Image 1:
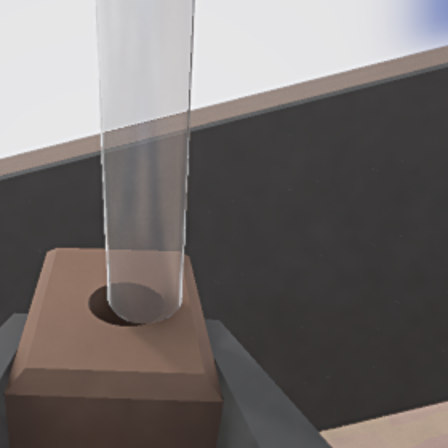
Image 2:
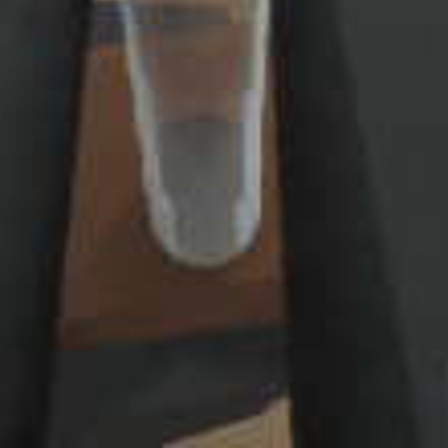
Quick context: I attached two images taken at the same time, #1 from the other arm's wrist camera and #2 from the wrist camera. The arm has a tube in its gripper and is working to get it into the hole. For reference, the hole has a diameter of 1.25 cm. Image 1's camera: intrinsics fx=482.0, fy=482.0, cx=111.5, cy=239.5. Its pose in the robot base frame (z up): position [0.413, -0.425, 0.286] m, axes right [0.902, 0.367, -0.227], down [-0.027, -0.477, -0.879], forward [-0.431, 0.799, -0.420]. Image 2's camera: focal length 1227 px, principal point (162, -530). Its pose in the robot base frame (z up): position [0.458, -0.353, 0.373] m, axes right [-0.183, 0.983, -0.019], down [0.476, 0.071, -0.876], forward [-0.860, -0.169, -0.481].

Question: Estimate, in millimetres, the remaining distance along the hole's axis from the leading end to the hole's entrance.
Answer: 0.5 mm

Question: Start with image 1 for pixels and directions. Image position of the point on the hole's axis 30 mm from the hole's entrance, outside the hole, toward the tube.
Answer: (134, 118)

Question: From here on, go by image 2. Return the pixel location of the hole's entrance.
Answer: (203, 174)

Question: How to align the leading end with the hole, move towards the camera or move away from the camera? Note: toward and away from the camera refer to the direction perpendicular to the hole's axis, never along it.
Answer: Away

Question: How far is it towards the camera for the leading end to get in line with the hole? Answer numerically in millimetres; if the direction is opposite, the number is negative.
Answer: -3.0

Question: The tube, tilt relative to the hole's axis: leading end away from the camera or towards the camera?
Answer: Towards

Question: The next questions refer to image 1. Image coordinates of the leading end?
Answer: (144, 302)

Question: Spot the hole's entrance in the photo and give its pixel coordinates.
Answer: (126, 303)

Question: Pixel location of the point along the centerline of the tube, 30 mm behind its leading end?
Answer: (144, 118)

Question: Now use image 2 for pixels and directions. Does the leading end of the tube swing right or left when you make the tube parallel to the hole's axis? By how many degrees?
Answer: Left, 3 deg

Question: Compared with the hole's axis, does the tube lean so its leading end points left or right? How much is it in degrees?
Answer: Right, 3 deg

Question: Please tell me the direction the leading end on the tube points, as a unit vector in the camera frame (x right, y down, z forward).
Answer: [0.04, 0.76, 0.65]

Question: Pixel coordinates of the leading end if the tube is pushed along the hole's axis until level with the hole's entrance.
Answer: (204, 206)

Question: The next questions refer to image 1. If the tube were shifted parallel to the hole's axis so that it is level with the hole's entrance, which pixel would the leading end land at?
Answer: (144, 305)

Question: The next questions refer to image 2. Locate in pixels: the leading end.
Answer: (204, 204)

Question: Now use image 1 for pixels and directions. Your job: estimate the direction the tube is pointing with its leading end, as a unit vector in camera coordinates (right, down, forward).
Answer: [0.03, 0.87, 0.49]

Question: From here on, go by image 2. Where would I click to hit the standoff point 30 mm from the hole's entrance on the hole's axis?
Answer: (211, 62)
